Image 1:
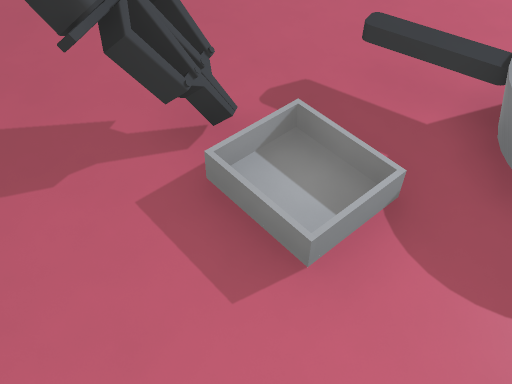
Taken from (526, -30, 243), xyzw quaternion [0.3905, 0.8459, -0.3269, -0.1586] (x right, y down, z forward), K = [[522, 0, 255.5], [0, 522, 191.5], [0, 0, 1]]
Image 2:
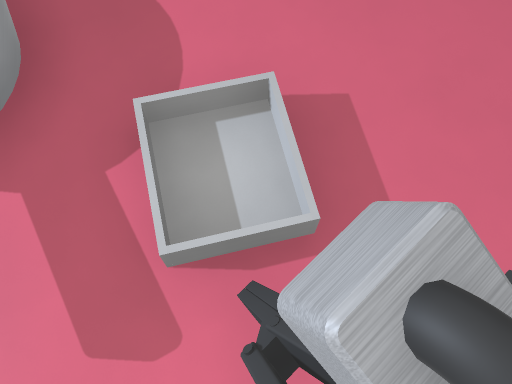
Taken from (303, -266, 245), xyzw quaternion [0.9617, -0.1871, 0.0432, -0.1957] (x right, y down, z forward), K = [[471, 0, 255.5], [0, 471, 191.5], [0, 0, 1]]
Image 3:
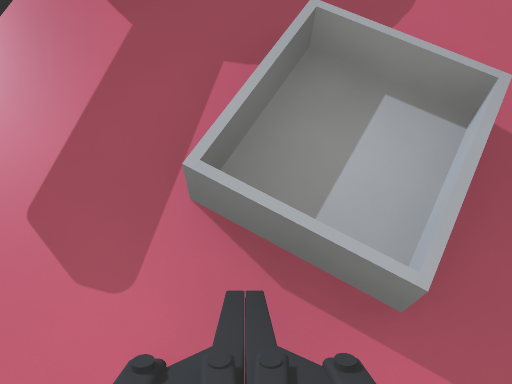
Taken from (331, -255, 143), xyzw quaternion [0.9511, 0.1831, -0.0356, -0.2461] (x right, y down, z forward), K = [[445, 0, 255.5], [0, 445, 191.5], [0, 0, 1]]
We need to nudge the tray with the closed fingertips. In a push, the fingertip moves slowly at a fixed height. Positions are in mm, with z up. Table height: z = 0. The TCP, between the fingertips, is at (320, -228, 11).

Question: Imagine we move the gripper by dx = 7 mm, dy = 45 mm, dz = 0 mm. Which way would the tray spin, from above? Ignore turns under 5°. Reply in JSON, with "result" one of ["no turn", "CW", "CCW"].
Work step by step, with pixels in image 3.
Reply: The push goes from (244, 322) to (315, 204).
In image 3, it goes mostly up.
The center of mass is at (349, 142). Projected to the push's height, it's at (351, 138).
The push's line passes through the center of mass.
Pushing up, through the center of mass, slides it with almost no turn.
Answer: {"result": "no turn"}

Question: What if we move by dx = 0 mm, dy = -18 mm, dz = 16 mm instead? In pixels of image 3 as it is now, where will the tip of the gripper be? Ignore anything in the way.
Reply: (216, 378)

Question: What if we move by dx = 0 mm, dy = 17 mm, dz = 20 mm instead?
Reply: (268, 247)

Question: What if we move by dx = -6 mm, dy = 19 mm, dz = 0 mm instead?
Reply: (250, 257)

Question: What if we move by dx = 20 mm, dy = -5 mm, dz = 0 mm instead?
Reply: (304, 365)
